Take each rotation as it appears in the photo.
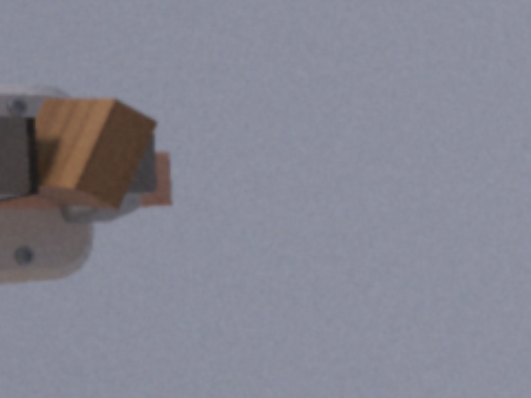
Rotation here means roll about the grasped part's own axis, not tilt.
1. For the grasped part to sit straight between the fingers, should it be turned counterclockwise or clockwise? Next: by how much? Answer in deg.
Counterclockwise, 26 degrees
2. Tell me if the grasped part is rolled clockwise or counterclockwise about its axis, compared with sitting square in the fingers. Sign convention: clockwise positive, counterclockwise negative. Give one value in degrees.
26
